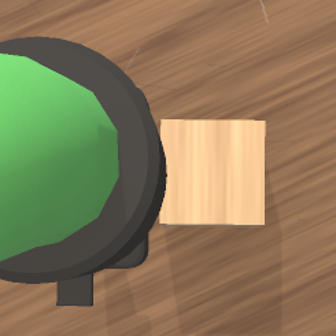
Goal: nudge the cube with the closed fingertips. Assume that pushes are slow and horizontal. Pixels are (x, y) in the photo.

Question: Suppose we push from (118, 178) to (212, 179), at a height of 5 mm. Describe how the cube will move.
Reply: It slides along with almost no turn.
